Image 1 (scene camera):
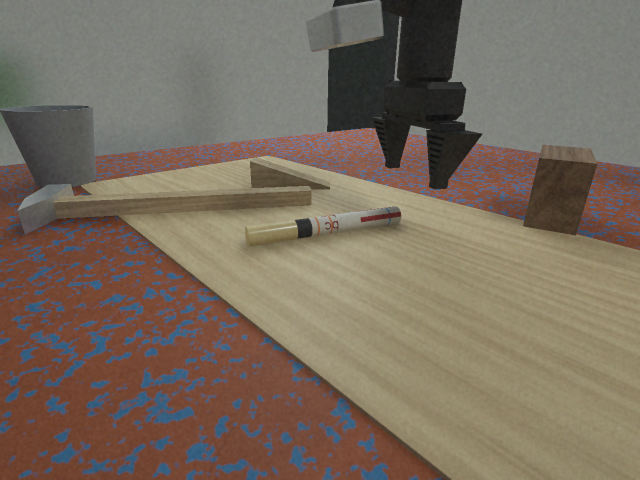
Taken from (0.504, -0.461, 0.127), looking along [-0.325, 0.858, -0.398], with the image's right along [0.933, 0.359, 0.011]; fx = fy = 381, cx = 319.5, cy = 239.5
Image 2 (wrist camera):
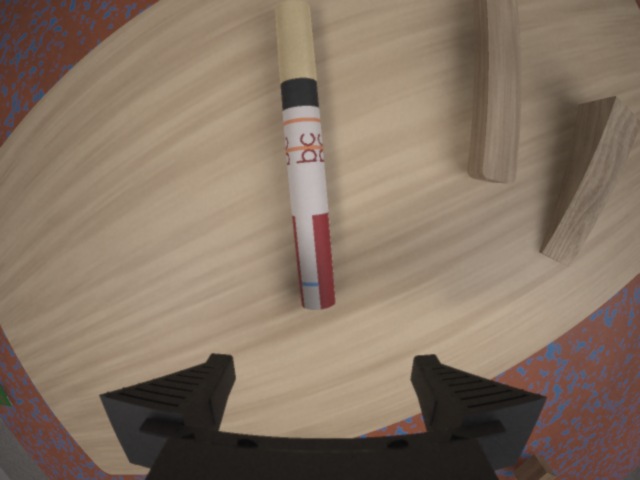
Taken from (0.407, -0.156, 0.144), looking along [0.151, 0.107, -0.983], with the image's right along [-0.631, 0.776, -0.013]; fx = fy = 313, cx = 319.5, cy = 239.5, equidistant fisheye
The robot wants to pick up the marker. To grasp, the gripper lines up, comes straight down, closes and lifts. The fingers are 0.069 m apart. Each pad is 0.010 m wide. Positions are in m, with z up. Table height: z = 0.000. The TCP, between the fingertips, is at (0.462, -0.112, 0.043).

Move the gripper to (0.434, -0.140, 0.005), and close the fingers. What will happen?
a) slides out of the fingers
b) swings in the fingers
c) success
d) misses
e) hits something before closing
c

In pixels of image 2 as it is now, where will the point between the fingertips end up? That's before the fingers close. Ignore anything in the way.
(315, 251)
